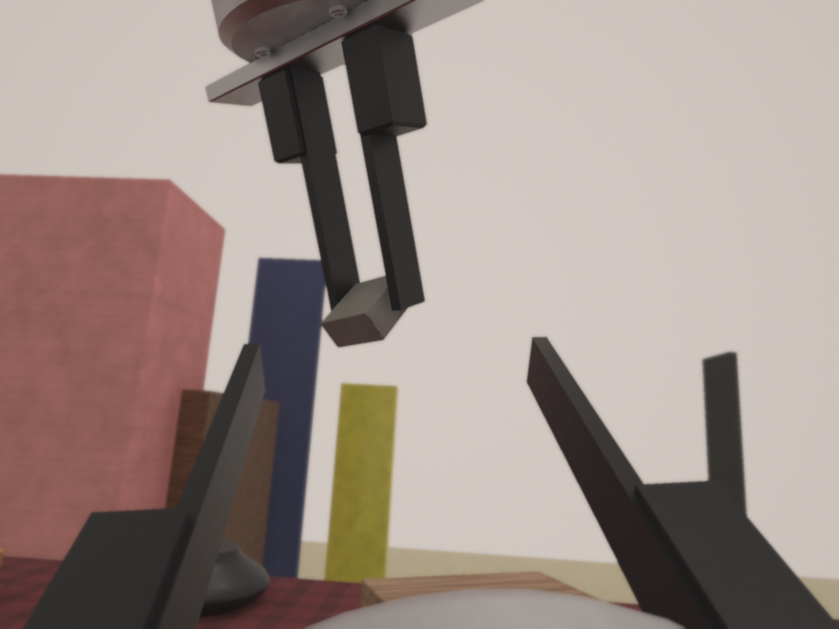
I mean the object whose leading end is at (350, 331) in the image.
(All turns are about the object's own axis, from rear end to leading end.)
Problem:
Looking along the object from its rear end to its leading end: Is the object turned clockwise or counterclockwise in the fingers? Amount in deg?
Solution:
clockwise, 7.1 degrees
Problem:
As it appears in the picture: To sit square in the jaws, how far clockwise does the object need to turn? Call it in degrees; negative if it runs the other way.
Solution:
7.1
